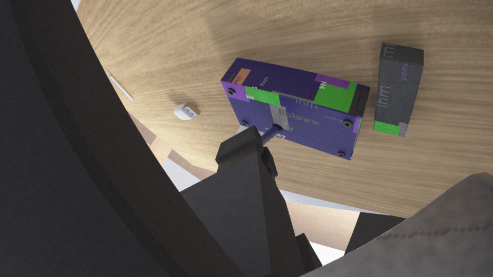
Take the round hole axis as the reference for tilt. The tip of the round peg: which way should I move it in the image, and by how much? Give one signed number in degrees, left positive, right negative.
18°
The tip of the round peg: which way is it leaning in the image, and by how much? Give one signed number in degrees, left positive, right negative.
-18°
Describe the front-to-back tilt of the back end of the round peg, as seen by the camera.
Leaning toward the camera
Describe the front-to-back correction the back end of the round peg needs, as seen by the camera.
Leaning away from the camera
